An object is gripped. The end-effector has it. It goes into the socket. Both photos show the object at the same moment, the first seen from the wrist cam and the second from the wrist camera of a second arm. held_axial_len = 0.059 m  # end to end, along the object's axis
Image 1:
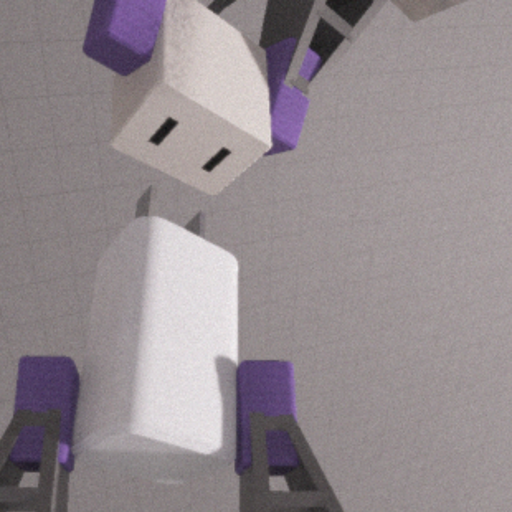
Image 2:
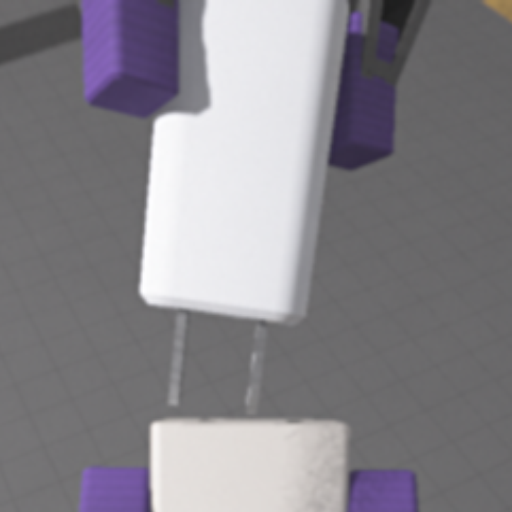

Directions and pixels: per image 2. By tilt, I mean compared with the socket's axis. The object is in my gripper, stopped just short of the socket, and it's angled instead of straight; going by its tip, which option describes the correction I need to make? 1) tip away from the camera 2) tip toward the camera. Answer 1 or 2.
2
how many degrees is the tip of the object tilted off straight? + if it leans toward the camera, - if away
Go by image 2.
-5°
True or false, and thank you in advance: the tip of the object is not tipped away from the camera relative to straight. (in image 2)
False
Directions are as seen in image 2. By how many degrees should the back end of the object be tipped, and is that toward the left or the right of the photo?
7°, toward the left.
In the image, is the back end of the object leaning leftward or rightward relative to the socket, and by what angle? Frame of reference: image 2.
Rightward, 7°
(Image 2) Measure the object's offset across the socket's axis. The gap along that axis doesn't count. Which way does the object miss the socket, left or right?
left
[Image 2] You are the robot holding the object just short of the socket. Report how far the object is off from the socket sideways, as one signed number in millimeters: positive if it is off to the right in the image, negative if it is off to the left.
-6 mm
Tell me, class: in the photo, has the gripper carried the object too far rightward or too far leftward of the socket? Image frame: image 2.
It has carried it too far leftward.
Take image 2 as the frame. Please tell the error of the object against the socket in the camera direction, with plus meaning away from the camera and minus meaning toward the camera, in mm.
+16 mm
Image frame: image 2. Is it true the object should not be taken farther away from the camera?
Yes
